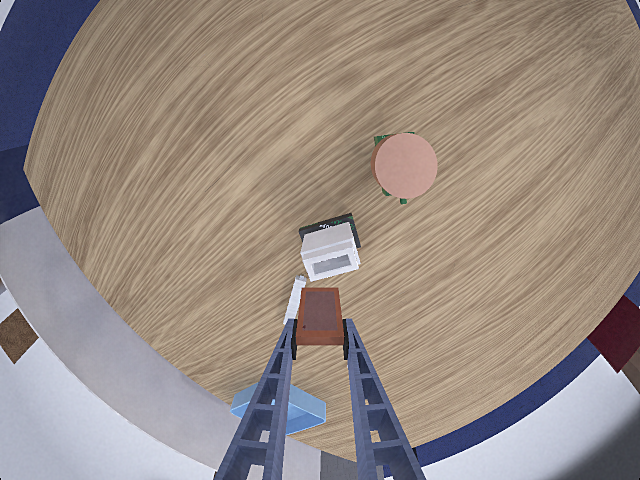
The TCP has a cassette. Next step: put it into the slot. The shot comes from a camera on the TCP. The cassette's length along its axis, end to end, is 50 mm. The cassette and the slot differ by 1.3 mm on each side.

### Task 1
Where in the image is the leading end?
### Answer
(319, 291)

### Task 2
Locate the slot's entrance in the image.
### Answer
(331, 265)

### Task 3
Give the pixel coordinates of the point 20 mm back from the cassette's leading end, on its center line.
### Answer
(319, 308)

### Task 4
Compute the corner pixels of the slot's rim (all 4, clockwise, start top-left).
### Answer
(311, 264), (347, 254), (350, 265), (314, 274)

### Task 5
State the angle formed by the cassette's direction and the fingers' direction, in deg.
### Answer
0

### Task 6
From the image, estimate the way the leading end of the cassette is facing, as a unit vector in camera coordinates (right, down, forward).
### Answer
[0.00, -0.35, 0.94]

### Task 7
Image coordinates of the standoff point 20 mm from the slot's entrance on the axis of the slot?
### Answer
(331, 279)

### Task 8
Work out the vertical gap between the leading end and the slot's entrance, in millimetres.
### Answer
17.1

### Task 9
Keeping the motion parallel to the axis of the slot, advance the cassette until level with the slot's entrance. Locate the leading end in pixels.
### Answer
(320, 278)

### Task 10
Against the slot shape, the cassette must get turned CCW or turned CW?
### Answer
CCW

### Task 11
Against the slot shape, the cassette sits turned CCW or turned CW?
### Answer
CW

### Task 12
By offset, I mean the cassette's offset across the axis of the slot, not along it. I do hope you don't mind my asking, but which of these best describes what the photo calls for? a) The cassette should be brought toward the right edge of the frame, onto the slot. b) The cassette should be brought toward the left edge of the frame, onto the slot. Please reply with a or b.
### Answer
a

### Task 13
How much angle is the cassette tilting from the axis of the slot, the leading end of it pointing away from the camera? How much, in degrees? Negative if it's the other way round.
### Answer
+2

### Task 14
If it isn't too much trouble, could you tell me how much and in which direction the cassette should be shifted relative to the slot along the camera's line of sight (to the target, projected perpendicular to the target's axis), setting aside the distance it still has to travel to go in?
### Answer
12.0 mm toward the camera

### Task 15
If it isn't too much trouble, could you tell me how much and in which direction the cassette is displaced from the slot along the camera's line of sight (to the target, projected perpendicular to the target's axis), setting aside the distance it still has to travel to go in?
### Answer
12.0 mm away from the camera

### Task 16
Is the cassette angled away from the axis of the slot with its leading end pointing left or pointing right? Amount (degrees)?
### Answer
2° left
